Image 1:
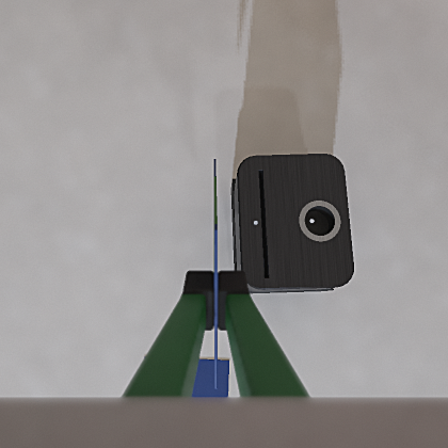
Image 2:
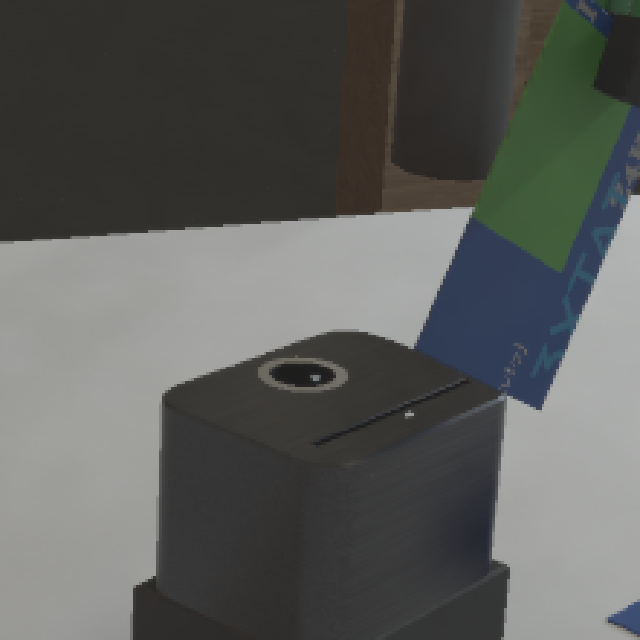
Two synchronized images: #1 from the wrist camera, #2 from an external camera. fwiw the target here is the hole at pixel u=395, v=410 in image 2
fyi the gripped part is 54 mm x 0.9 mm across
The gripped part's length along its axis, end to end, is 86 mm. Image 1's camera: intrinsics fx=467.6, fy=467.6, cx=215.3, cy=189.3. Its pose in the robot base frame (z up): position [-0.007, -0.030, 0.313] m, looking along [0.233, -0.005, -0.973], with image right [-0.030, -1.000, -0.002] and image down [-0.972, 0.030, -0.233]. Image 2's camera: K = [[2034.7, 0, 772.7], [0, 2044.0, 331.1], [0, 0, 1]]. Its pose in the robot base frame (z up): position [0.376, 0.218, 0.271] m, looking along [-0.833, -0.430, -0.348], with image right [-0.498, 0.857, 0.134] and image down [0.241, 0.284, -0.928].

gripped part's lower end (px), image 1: (214, 214)
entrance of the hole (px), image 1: (263, 222)
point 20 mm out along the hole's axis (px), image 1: (267, 215)
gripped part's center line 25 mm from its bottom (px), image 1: (215, 234)
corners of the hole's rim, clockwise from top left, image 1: (259, 171), (262, 170), (268, 276), (264, 276)
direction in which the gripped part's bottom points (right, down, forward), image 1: [-0.01, -0.30, 0.96]
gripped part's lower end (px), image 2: (480, 381)
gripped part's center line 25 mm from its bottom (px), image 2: (523, 278)
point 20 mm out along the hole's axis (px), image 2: (401, 329)
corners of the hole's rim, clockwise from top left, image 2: (312, 442), (465, 378), (471, 381), (318, 445)
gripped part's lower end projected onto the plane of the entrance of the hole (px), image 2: (474, 445)
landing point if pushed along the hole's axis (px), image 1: (214, 219)
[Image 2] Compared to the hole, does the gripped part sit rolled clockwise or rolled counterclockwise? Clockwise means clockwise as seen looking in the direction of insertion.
clockwise
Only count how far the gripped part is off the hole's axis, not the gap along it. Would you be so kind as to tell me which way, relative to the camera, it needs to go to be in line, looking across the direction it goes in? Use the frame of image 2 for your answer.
Away from the camera
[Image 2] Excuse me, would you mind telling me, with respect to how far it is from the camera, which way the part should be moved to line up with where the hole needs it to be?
Farther from the camera
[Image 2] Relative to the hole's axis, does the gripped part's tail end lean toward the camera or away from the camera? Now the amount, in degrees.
25 degrees away
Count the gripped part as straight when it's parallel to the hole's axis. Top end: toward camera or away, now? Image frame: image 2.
away
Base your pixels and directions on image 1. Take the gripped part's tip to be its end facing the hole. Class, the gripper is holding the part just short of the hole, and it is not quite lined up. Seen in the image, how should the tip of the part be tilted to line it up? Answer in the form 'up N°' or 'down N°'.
down 31°
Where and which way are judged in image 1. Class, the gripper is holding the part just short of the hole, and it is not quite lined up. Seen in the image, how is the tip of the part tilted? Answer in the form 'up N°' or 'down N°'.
up 31°
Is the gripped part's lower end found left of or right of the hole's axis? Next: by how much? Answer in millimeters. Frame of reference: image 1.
25 mm left
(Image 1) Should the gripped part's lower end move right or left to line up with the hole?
right
